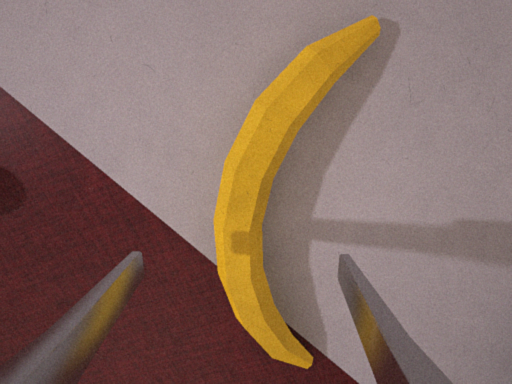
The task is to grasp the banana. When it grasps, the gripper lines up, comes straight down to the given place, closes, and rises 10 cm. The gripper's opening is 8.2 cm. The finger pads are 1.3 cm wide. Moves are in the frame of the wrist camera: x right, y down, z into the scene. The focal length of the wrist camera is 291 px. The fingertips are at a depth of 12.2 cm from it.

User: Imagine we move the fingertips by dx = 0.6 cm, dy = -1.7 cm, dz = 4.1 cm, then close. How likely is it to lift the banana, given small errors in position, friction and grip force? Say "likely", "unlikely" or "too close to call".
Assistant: likely

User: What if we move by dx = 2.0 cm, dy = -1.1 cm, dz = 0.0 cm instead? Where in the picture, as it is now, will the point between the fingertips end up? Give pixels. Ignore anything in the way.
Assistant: (287, 236)

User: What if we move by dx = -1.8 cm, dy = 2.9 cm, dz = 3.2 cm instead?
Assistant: (209, 303)

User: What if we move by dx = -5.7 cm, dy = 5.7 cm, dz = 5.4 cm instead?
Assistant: (150, 336)

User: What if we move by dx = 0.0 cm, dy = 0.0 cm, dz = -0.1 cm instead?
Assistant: (239, 264)

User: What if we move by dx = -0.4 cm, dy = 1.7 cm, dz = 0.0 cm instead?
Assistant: (229, 303)

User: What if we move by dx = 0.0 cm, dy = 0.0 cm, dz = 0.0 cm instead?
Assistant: (239, 264)
